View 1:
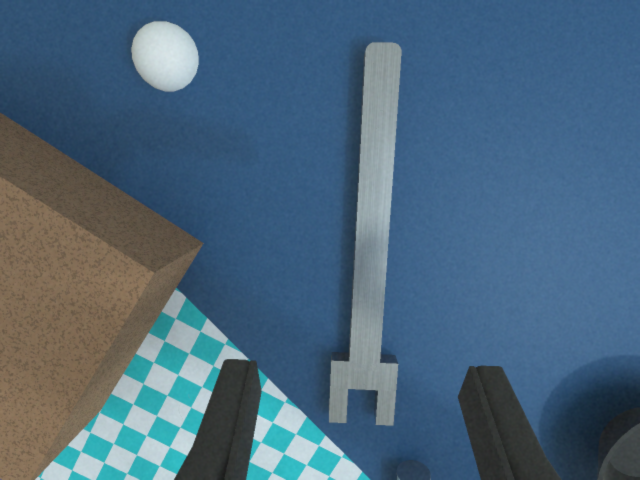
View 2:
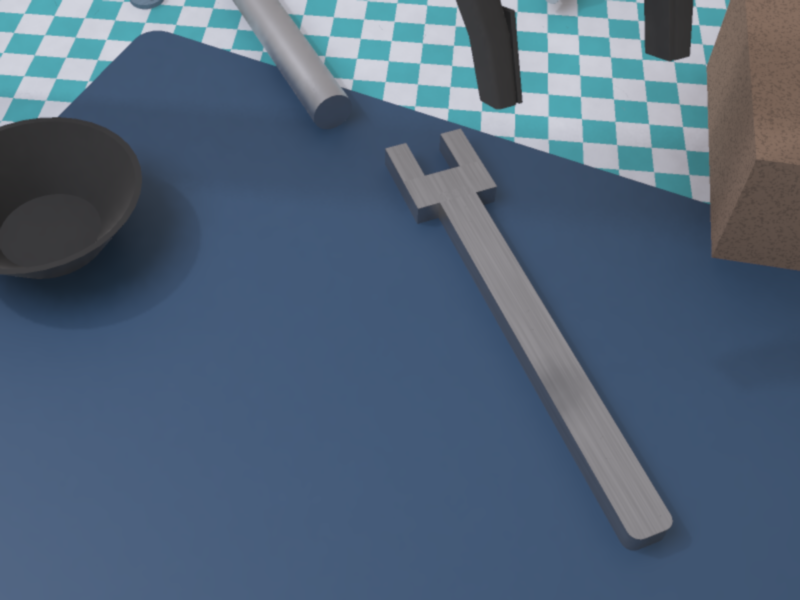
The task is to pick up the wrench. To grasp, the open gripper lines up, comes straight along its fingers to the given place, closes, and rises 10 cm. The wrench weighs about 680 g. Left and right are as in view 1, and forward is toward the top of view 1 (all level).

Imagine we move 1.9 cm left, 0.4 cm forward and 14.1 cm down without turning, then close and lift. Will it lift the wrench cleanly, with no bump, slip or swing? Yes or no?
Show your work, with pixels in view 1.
Open fingertips: (271, 260) and (367, 261)
Their height above the table: 0.7 cm
Way in: a finger hits the wrench at (381, 280).
Answer: No
